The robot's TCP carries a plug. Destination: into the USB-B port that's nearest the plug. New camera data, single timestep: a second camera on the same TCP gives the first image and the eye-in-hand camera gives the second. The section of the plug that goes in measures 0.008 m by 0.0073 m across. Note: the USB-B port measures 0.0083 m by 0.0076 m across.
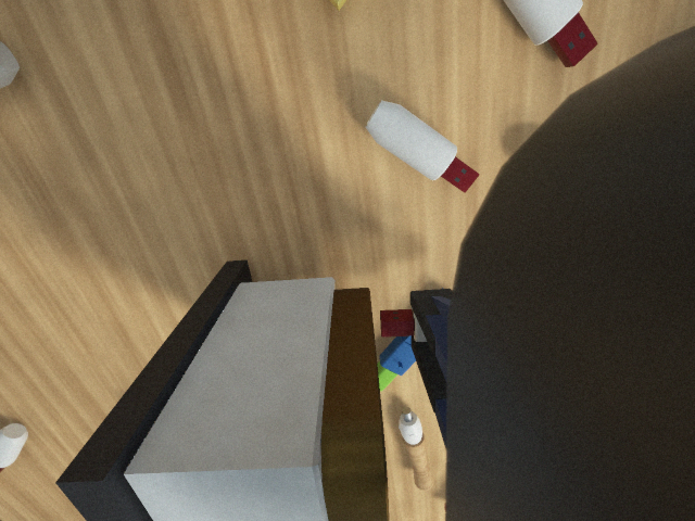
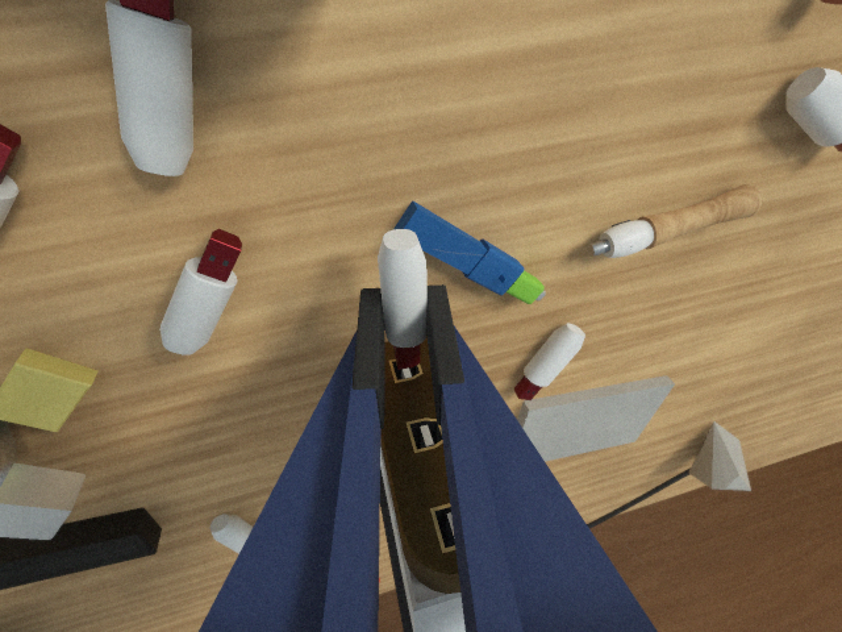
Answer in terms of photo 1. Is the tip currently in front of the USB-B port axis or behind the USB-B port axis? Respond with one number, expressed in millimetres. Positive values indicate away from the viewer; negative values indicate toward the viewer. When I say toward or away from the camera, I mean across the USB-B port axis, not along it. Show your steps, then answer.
Photo 1: tip at (380, 324), USB-B port at (372, 325)
Photo 2: tip at (407, 359), USB-B port at (406, 368)
Let g be the gap along the axis, d the offset away from photo 1's camera, and s the offset downward in photo 1
s ≈ 0.0 mm
In photo 1 it looks 3.1 mm out along the axis: 1.0 g - 0.02 d = 3.1
In photo 2 it looks 3.0 mm out along the axis: 0.69 g + 0.65 d - 0.32 s = 3.0
Solving: g = 3.1 mm, d = 1.3 mm
So: 1.3

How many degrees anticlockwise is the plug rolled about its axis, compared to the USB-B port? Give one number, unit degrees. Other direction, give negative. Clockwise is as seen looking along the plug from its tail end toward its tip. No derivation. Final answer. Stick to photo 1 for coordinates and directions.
-3

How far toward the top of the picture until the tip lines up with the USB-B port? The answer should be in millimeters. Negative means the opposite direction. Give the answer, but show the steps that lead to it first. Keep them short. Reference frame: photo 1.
Tip at (380, 324), USB-B port at (372, 325)
Gap along the axis ≈ 3.1 mm
Pushed straight in, it lands at (372, 324)
Its miss has a component of 0.1 px toward the top of the picture
Scale that way ≈ 2.74 px/mm
Offset = 0.1 / 2.74 = 0.0 mm
So: 0.0
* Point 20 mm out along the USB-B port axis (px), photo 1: (427, 321)
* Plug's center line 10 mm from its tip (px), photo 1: (407, 323)
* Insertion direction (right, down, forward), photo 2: [0.01, 0.76, 0.65]
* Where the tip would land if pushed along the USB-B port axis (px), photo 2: (407, 365)

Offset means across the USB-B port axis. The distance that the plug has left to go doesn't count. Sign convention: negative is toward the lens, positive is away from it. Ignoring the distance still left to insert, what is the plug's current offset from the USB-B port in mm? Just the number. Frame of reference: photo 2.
1.2

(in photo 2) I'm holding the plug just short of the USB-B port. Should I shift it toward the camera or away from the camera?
I should shift it toward the camera.
